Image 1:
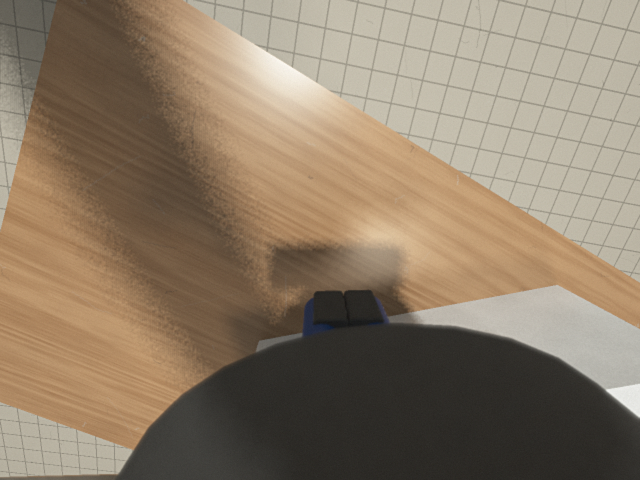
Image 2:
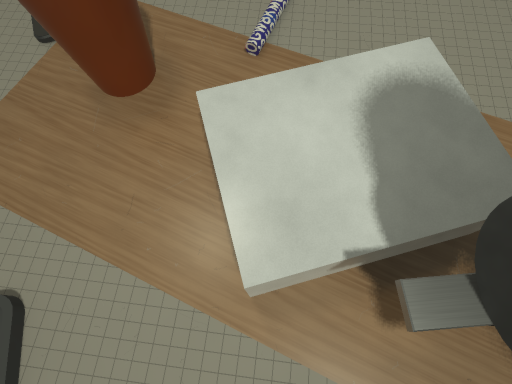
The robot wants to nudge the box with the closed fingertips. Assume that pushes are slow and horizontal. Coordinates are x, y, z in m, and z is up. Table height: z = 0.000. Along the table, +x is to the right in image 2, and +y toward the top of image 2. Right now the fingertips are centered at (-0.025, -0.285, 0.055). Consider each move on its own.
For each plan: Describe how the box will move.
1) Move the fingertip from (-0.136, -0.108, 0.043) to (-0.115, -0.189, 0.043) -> It slides, and turns counterclockwise by about 15° (seen from above).
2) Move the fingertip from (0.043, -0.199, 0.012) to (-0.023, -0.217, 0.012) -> It slides, and turns clockwise by about 15° (seen from above).
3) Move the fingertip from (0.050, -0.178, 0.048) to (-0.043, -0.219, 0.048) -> It slides, and turns clockwise by about 20° (seen from above).
